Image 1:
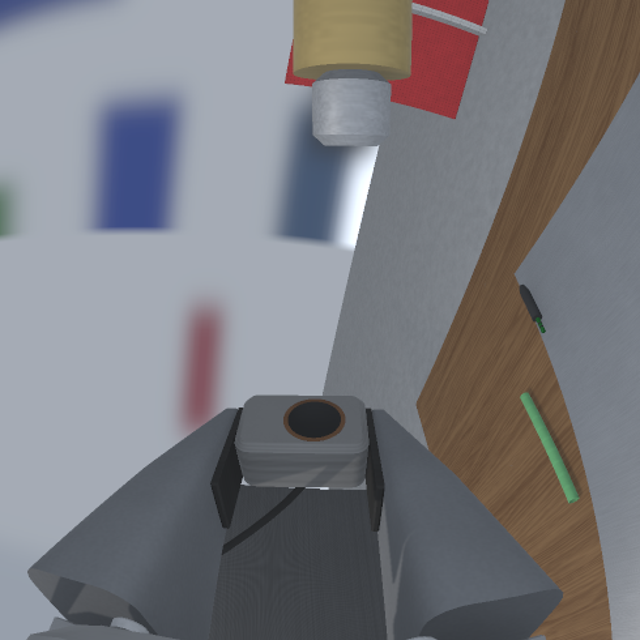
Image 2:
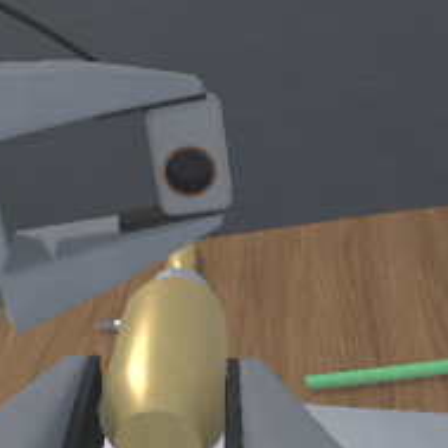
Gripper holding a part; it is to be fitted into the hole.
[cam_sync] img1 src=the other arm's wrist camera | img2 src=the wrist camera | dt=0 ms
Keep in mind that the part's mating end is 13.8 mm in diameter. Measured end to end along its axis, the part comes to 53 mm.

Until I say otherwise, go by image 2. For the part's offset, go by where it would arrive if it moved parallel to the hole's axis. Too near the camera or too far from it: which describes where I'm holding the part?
Too far from it.
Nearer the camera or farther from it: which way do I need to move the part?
Nearer the camera.
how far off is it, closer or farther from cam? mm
farther, 7.0 mm
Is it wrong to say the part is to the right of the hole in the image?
No
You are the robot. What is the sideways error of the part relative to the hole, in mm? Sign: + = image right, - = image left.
+1.3 mm
